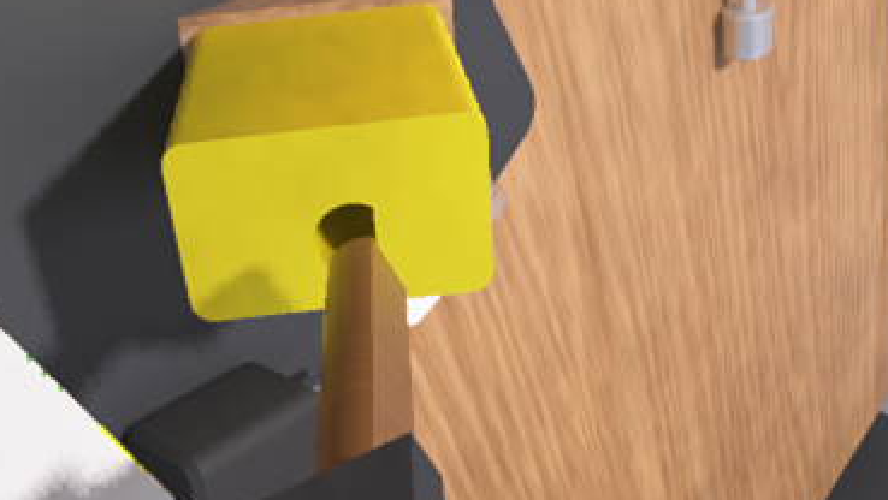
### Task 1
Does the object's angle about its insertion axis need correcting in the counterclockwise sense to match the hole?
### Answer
No.
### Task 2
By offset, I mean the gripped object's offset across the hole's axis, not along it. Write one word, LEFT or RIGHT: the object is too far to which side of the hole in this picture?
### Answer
RIGHT
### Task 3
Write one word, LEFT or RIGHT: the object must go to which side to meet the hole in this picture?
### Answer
LEFT
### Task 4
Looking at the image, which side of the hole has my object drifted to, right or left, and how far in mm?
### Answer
Right, 1.6 mm
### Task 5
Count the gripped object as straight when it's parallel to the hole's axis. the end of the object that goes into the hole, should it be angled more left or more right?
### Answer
left
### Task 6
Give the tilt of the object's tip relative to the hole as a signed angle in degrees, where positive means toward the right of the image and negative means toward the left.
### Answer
+3°
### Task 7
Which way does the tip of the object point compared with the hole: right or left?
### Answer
Right
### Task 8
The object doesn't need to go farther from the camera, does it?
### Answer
Yes, it does.
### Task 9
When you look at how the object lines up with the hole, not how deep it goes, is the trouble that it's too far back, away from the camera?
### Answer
No
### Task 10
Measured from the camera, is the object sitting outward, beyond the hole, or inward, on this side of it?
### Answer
Inward
